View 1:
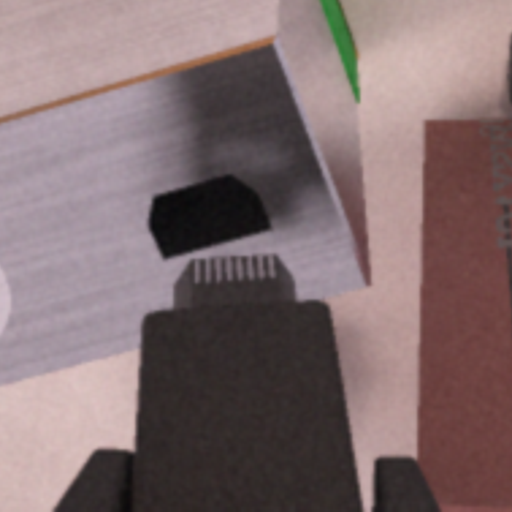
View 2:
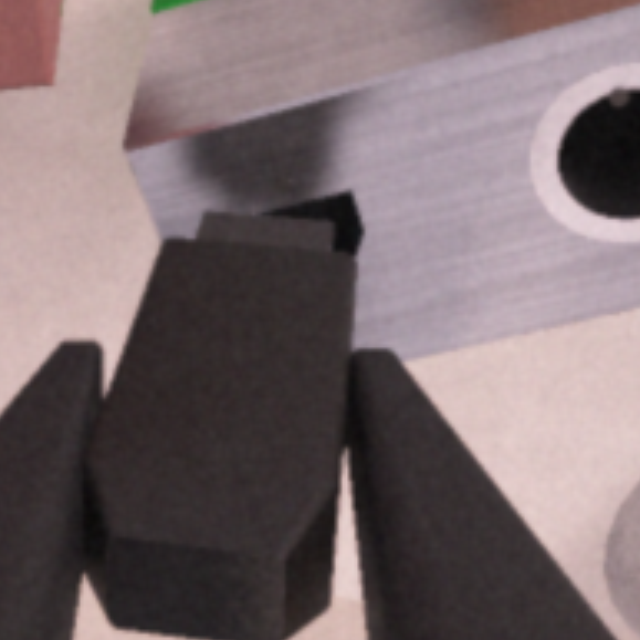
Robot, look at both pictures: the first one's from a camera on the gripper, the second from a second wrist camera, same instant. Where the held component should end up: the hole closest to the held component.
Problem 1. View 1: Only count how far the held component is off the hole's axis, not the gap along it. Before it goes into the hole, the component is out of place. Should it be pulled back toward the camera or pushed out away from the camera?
Pulled back
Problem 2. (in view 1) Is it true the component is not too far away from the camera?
No
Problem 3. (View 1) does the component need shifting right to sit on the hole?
no
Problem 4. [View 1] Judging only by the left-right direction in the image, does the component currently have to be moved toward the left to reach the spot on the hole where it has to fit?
Yes
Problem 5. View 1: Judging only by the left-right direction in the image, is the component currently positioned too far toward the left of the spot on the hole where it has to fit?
No
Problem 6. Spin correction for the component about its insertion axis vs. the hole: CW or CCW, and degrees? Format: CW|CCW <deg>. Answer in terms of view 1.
CCW 19
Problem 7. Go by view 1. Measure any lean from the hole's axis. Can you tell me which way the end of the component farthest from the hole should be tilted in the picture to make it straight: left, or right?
Left
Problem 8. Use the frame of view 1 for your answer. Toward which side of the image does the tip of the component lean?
Left
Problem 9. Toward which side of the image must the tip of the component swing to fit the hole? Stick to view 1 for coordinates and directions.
Right
